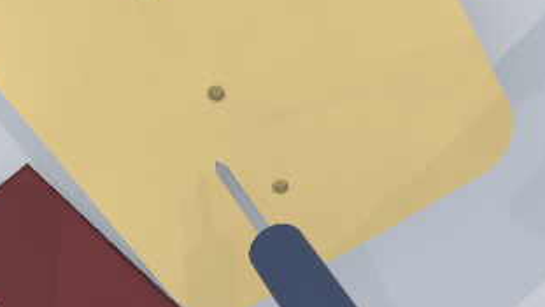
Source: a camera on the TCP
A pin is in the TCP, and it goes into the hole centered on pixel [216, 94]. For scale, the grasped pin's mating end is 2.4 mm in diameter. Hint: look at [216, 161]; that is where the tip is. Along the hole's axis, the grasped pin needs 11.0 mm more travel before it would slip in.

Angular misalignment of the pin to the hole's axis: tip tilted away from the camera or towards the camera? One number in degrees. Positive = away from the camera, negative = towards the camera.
-6
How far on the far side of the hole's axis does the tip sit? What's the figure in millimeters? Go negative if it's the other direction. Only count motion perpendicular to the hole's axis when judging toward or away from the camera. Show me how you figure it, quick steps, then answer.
Tip at [216, 161], hole at [216, 94]
Gap along the axis ≈ 11.0 mm
Pushed straight in, it lands at [215, 139]
Its miss has a component of 45.3 px away from the camera
Scale that way ≈ 4.9 px/mm
Offset = 45.3 / 4.9 = 9.2 mm
Final answer: 9.2
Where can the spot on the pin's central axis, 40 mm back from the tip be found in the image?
[295, 275]
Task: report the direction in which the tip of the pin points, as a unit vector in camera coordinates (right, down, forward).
[-0.46, -0.60, 0.66]
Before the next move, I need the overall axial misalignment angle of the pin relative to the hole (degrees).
18 deg
